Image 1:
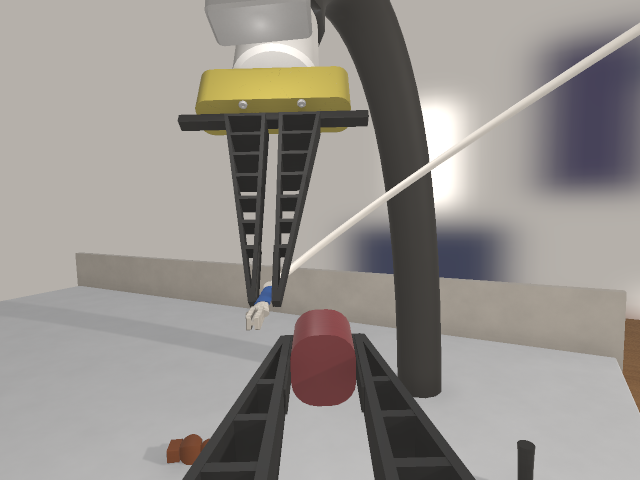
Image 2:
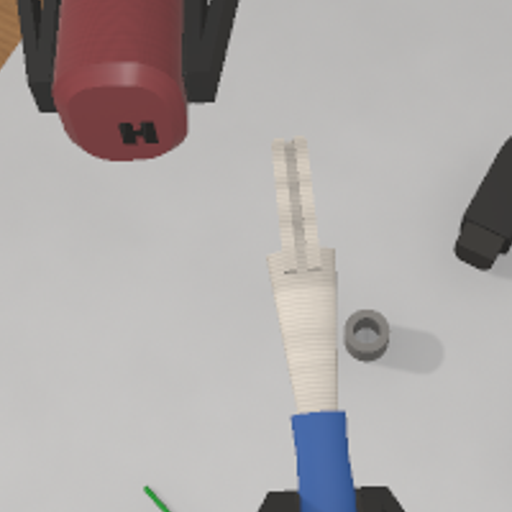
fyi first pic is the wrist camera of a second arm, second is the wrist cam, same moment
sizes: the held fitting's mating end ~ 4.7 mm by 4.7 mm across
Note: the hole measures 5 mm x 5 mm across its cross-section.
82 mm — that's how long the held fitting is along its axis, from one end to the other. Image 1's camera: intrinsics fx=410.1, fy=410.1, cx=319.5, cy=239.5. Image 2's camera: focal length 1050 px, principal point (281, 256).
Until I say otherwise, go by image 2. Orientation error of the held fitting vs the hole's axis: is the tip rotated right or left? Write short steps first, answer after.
Tip at (289, 143)
30 mm back along its center line: (312, 361)
If it were straight, that would be at (298, 346)
The difference has a component of 17.4 px right
At about 8.23 px/mm, that's 17.4 / 8.23 = 2.1 mm
Its rear end leans asin(2.1 / 30) = 4° that way, so its tip points left
Final answer: left

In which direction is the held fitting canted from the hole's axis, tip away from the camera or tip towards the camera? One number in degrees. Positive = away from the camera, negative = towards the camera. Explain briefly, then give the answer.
Tip at (289, 143)
30 mm back along its center line: (312, 361)
If it were straight, that would be at (298, 346)
The difference has a component of 19.1 px away from the camera
At about 3.61 px/mm, that's 19.1 / 3.61 = 5.3 mm
Its rear end leans asin(5.3 / 30) = 10° that way, so its tip points towards the camera
Final answer: -10

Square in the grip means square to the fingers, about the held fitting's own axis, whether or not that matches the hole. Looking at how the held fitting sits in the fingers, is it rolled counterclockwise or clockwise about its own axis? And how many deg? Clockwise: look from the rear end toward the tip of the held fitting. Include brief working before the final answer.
Across its tip, its midline runs from (275, 144) to (302, 141)
Square in the fingers, that would run from (275, 144) to (302, 141)
So it's rolled about 0°
Final answer: 0°

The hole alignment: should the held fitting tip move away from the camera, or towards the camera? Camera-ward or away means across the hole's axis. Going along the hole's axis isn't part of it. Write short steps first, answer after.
Image 2: tip at (289, 143), hole at (138, 133)
Image 1: tip at (252, 323), hole at (316, 344)
Let g be the gap along the axis, d the offset away from image 2's camera, and s the offset to the right in image 2
s ≈ 20.6 mm
In image 2 it looks 0.1 mm out along the axis: 0.8 g + 0.6 d - 0.05 s = 0.1
In image 1 it looks 6.5 mm out along the axis: 0.45 g - 0.89 d - 0.13 s = 6.5
Solving: g = 6.6 mm, d = -7.0 mm
Final answer: away
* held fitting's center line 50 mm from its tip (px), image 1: (265, 298)
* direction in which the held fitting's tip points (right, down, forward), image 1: [0.05, 0.03, -1.00]
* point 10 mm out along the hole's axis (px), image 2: (136, 192)
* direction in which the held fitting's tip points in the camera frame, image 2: [-0.09, -0.93, 0.34]
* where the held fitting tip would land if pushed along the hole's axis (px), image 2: (287, 103)
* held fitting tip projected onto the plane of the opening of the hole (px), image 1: (249, 332)
